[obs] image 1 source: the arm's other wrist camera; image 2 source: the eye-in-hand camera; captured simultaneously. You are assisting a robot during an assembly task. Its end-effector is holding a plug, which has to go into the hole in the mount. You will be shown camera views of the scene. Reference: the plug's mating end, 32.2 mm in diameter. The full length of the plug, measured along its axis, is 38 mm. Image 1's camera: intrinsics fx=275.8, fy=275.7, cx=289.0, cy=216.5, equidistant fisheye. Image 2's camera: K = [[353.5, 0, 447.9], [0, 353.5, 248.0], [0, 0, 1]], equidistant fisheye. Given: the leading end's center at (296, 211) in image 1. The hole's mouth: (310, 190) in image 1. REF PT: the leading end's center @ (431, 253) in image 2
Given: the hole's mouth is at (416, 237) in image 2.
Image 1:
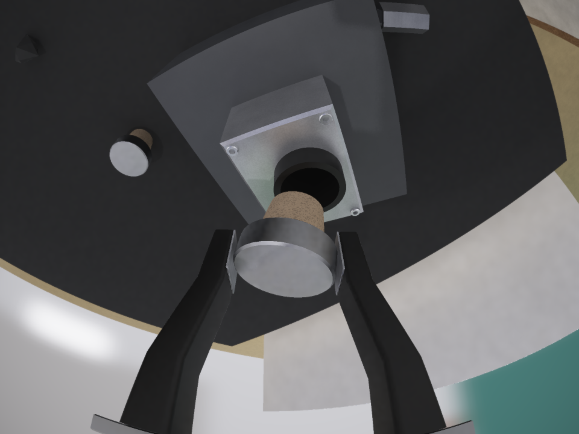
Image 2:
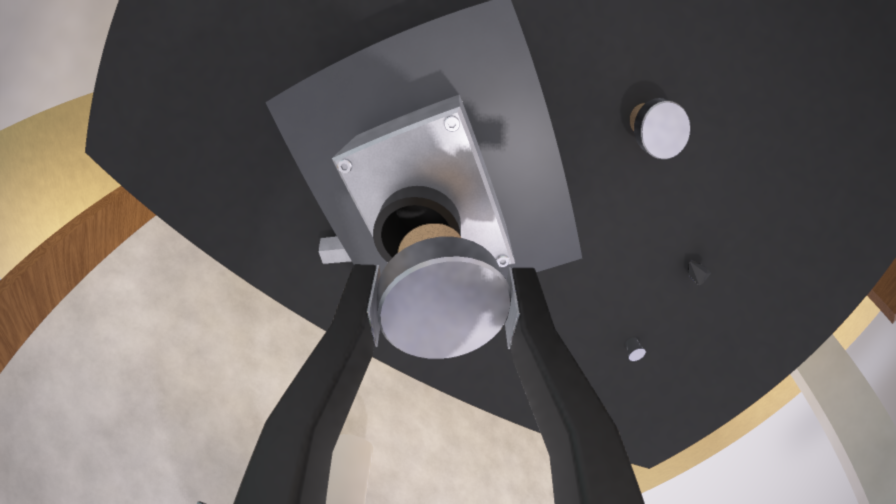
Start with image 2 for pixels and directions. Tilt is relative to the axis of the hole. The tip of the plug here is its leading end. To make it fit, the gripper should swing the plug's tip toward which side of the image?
Right

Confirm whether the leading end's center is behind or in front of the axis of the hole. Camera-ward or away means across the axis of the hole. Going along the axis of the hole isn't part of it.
in front

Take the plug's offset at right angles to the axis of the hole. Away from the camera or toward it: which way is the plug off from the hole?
toward
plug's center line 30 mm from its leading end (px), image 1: (285, 260)
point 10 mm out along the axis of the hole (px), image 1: (311, 204)
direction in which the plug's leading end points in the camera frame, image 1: [0.18, -0.73, 0.66]
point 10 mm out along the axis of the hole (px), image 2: (414, 249)
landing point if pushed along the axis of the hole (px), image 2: (433, 236)
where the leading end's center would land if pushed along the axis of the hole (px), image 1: (295, 192)
